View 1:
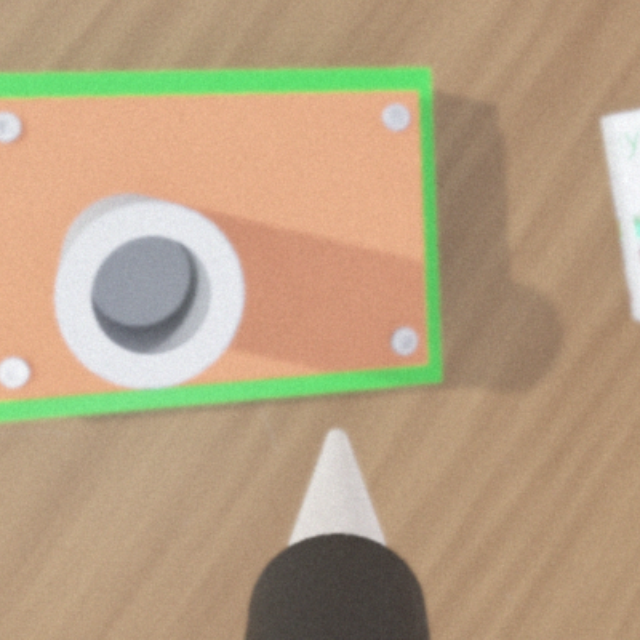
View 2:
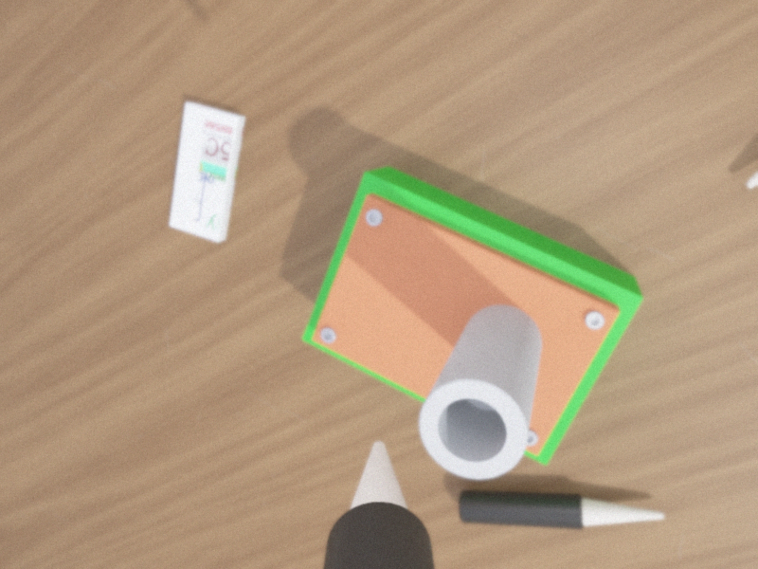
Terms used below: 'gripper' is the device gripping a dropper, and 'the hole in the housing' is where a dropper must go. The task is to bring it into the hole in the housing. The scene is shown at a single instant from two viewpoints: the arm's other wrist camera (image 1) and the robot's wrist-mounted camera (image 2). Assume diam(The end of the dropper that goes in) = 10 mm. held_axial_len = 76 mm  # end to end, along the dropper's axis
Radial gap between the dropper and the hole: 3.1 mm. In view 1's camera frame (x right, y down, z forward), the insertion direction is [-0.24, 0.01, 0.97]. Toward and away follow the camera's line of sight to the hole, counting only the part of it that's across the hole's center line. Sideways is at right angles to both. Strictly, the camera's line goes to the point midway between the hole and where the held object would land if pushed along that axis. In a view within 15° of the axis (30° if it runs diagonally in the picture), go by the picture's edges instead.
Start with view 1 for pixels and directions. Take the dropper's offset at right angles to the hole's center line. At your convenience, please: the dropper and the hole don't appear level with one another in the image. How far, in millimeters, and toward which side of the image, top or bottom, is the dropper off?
Toward the bottom, 10 mm
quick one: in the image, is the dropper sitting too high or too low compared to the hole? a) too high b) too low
b
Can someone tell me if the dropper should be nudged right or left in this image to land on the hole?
It should be nudged left.
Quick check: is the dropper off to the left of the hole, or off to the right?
It's off to the right.
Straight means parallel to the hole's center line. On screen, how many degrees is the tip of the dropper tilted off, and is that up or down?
11°, up
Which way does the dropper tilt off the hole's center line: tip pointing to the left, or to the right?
Right
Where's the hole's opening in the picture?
(151, 295)
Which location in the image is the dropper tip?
(337, 438)
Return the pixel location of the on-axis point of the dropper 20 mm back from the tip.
(337, 544)
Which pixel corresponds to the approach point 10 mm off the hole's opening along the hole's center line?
(157, 304)
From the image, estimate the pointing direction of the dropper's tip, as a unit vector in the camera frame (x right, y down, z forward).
[0.00, -0.18, 0.98]
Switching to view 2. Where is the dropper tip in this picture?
(378, 446)
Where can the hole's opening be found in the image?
(471, 430)
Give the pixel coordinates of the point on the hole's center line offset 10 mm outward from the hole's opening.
(464, 451)
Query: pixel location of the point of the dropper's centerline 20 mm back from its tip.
(378, 509)
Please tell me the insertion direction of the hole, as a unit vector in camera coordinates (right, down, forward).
[0.29, -0.24, 0.92]
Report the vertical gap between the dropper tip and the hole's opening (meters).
0.041 m
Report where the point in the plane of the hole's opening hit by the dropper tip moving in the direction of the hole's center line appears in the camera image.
(430, 362)
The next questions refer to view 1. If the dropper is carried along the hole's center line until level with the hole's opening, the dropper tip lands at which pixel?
(266, 367)
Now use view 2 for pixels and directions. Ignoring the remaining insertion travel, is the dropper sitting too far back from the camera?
No.
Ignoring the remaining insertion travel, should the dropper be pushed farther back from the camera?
Yes.
